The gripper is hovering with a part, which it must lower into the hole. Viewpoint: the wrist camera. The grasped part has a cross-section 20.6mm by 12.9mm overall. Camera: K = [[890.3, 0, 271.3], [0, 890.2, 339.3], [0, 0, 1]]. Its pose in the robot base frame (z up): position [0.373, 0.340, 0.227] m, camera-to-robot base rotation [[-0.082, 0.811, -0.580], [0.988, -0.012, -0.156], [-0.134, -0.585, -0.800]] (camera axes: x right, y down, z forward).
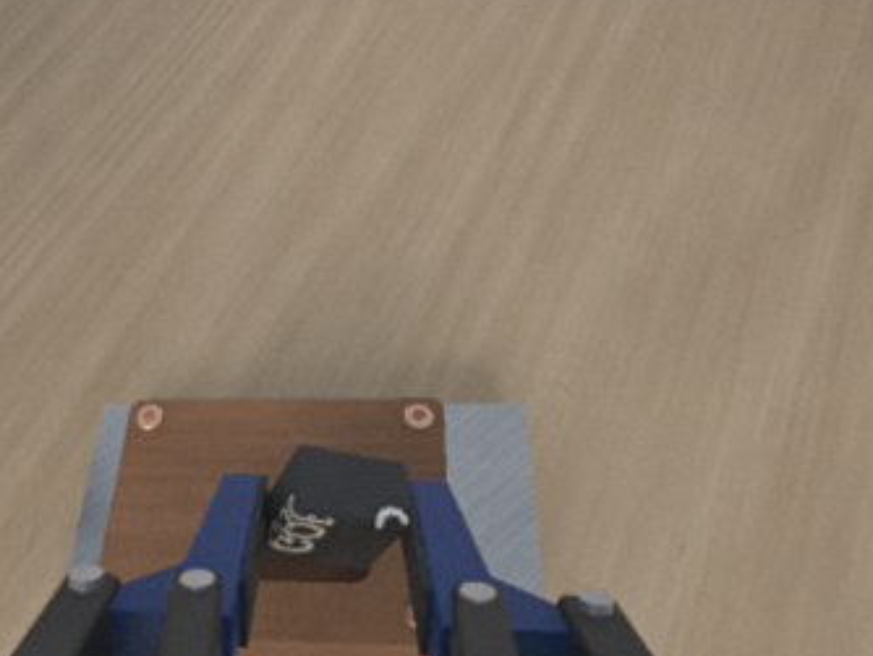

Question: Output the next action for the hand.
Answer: Swing the part's top 22° left and 6° away from the camera, pivoting on its lower end. Move the part 2 mm left and 3 mm away from the camera. Then slide it straight in.

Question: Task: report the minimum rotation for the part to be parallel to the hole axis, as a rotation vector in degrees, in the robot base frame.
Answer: [23, 0, 0]

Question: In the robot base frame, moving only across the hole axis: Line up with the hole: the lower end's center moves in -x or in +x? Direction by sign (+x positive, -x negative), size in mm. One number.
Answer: -3

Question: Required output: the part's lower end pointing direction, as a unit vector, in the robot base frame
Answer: [0.00, -0.39, -0.92]

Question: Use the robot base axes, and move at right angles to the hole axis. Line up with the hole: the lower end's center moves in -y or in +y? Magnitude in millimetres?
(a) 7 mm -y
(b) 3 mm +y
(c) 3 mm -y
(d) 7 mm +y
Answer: c

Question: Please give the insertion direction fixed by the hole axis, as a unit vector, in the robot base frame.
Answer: [0.00, 0.00, -1.00]

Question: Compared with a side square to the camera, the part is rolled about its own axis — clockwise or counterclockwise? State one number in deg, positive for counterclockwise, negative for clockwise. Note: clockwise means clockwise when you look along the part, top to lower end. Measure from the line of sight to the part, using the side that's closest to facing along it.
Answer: 34

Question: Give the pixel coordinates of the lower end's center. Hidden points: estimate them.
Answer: [317, 530]

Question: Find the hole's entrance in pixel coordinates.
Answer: [310, 542]

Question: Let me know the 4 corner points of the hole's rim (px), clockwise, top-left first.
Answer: [254, 503], [372, 505], [370, 584], [247, 580]

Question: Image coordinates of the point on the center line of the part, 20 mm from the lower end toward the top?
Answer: [353, 485]

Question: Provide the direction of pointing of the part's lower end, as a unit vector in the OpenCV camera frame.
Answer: [-0.26, 0.54, 0.80]

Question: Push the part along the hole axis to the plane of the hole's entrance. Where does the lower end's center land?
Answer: [323, 555]

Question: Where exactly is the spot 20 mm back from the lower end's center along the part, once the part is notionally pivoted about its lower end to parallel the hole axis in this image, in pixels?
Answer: [306, 481]
